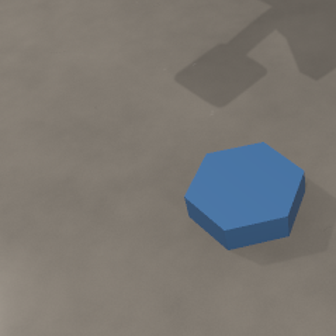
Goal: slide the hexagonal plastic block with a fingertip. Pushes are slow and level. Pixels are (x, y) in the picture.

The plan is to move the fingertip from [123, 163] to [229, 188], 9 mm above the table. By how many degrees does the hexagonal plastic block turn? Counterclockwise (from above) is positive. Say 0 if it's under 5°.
0

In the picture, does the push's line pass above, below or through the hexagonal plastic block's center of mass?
Through it

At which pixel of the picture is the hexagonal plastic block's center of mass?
[246, 193]

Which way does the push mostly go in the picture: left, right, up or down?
right
